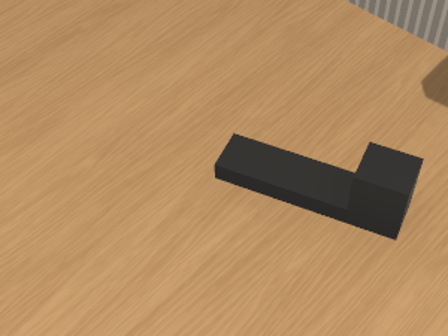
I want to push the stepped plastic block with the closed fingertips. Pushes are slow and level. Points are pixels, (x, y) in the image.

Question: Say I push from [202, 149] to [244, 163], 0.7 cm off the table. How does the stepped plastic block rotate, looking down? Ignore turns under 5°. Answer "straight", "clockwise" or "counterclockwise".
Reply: straight
